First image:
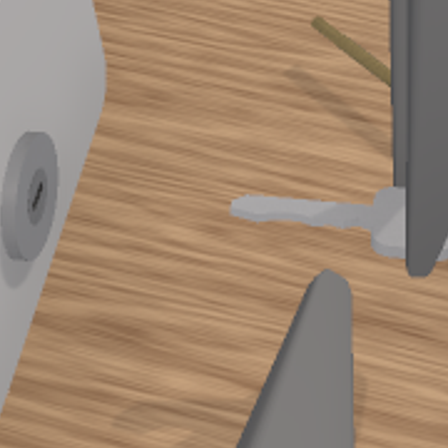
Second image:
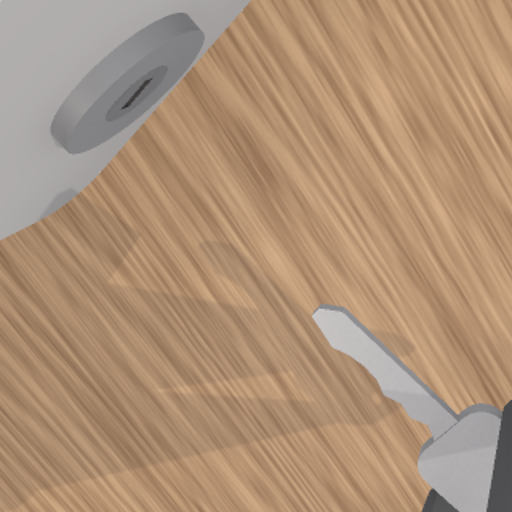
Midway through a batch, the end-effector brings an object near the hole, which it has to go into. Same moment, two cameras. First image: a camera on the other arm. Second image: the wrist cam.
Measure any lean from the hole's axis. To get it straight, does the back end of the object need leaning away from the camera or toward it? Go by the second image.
Toward the camera
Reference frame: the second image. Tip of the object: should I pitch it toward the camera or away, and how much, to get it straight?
Away, 2°
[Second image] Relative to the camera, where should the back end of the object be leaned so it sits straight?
Toward the camera
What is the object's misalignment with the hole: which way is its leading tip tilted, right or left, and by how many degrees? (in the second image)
Left, 5 degrees
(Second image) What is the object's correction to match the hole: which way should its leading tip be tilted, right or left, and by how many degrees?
Right, 5 degrees
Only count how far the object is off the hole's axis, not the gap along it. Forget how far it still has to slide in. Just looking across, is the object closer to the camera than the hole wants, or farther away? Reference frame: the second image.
closer
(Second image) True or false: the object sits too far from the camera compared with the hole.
False
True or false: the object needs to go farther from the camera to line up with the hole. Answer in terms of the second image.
True
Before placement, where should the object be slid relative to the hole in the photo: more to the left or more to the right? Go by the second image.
It should be slid more to the right.
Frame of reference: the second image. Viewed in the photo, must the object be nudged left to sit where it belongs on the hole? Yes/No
No
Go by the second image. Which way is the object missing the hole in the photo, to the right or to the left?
It's missing it to the left.
